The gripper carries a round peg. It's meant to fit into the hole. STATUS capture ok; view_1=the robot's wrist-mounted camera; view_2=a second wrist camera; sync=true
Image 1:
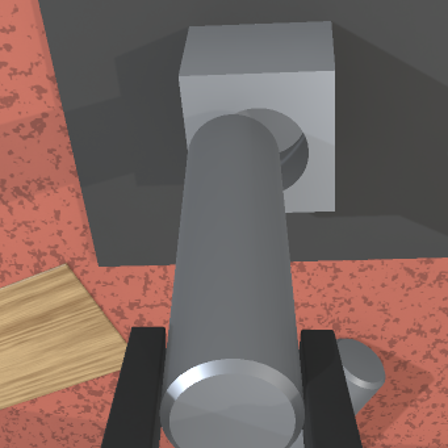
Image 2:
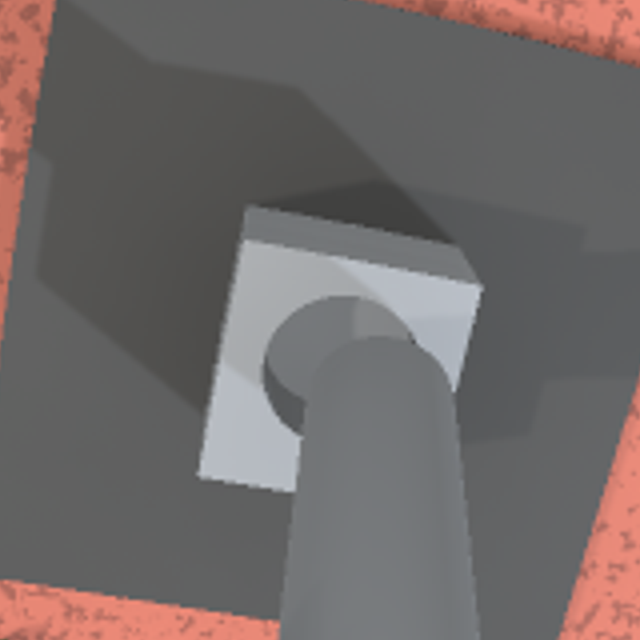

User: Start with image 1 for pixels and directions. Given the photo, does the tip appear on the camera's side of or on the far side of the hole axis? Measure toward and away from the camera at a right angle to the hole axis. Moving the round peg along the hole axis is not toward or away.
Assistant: Camera's side
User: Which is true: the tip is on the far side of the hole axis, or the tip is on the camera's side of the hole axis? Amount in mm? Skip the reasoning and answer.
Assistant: 1.6 mm to the camera's side
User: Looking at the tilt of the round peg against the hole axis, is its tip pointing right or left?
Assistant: Left
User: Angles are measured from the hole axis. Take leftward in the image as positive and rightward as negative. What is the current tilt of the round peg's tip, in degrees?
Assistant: 2°
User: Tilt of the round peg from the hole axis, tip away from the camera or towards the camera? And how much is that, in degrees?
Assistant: 6 degrees away
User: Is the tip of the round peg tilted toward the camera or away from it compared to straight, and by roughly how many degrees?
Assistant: Away from the camera, 6°
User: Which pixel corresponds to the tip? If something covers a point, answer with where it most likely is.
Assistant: (233, 156)
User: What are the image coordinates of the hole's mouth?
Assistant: (259, 153)
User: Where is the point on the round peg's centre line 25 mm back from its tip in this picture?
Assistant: (233, 191)
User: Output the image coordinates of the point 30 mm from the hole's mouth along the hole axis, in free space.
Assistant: (256, 205)
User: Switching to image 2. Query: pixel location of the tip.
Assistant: (380, 400)
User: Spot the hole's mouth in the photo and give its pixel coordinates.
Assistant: (342, 372)
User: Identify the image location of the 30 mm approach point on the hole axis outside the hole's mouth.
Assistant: (350, 421)
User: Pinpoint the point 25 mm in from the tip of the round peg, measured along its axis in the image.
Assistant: (379, 455)
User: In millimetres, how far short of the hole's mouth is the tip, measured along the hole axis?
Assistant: 5.7 mm
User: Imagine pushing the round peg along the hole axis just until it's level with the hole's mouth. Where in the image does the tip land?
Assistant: (377, 391)
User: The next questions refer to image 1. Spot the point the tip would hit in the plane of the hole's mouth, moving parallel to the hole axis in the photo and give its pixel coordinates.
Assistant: (234, 146)
